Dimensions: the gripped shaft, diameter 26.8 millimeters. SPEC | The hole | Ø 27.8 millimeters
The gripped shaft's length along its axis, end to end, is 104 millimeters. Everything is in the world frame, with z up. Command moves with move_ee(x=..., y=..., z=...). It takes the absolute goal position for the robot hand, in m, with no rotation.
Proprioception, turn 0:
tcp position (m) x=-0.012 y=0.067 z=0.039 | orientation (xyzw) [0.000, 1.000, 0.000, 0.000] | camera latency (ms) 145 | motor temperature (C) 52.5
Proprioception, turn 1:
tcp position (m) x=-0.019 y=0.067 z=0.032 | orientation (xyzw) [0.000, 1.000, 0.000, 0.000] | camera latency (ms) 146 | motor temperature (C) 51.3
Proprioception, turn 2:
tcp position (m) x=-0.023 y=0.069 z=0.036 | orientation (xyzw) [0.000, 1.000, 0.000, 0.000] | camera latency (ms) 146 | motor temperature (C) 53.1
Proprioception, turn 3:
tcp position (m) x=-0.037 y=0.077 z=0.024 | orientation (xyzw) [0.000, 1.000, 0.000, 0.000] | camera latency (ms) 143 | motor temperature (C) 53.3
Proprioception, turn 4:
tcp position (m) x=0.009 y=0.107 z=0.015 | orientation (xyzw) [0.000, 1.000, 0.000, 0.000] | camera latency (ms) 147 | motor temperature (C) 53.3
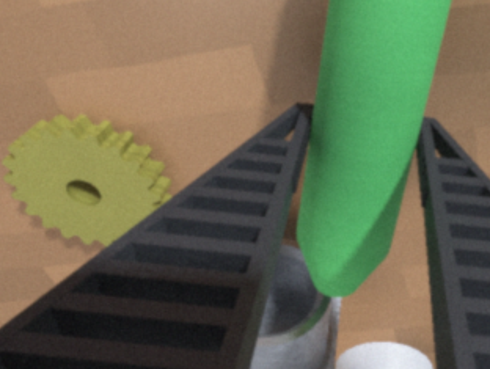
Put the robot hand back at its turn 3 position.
move_ee(x=-0.037, y=0.077, z=0.024)
